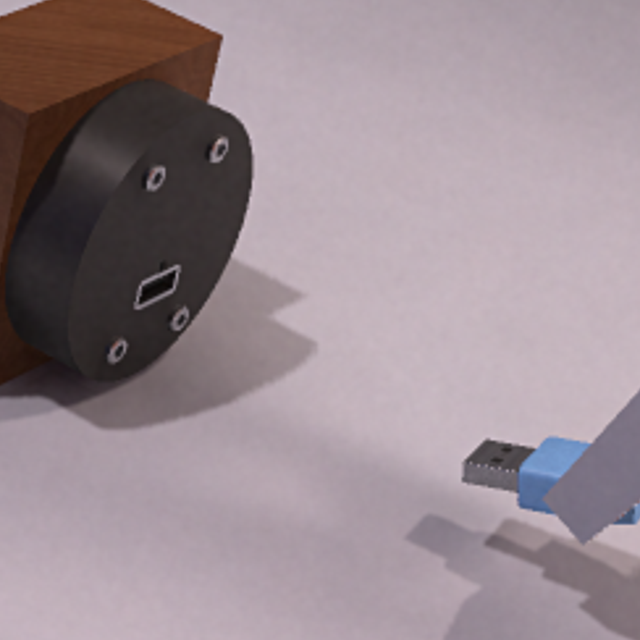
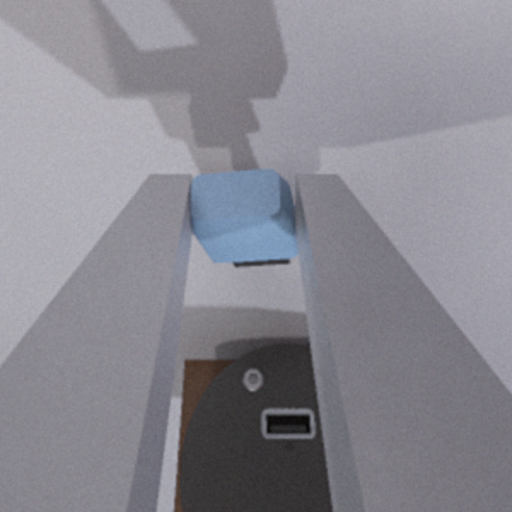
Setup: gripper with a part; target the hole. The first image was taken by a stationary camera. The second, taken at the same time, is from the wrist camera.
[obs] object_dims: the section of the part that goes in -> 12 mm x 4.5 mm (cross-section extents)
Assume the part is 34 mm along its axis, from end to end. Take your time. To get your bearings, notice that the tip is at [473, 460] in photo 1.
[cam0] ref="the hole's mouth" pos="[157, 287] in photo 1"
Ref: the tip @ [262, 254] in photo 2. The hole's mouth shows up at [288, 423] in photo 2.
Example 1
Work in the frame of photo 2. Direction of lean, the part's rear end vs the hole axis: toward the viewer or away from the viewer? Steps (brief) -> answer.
Tip at [262, 254]
30 mm back along its center line: [239, 203]
If it were straight, that would be at [265, 163]
The difference has a component of 37.4 px toward the viewer
At about 4.79 px/mm, that's 37.4 / 4.79 = 7.8 mm
Its rear end leans asin(7.8 / 30) = 15° that way, so its tip points away from the viewer
=> toward
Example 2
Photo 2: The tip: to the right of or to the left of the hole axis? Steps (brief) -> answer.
Tip at [262, 254], hole at [288, 423]
Gap along the axis ≈ 72.9 mm
Pushed straight in, it lands at [257, 396]
Its miss has a component of 33.0 px to the left
Scale that way ≈ 3.62 px/mm
Offset = 33.0 / 3.62 = 9.1 mm
=> left
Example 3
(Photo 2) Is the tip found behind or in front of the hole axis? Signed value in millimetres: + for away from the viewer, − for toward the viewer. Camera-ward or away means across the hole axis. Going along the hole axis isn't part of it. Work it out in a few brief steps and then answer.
Photo 2: tip at [262, 254], hole at [288, 423]
Photo 1: tip at [473, 460], hole at [157, 287]
Let g be the gap along the axis, d the offset away from photo 2's camera, and s the offset to the right in photo 2
s ≈ -9.1 mm
In photo 2 it looks 27.6 mm out along the axis: 0.32 g + 0.95 d + 0.07 s = 27.6
In photo 1 it looks 69.9 mm out along the axis: 0.89 g + 0.19 d - 0.41 s = 69.9
Solving: g = 73.3 mm, d = 5.0 mm
=> 5.0
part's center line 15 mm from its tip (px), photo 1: [548, 474]
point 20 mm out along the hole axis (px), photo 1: [236, 328]
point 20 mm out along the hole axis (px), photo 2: [291, 393]
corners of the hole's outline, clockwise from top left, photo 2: [265, 413], [310, 413], [311, 434], [266, 434]
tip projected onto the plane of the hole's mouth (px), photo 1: [174, 302]
